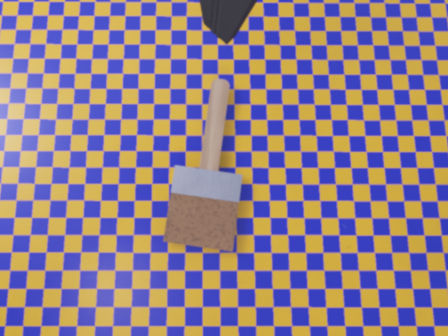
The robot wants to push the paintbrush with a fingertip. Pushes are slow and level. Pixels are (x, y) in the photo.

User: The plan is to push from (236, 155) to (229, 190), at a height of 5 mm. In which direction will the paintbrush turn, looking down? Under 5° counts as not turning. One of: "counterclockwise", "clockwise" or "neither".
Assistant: clockwise

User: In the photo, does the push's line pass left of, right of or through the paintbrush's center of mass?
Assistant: Right of it

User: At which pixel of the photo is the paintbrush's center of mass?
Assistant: (207, 180)

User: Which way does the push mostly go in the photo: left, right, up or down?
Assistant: down
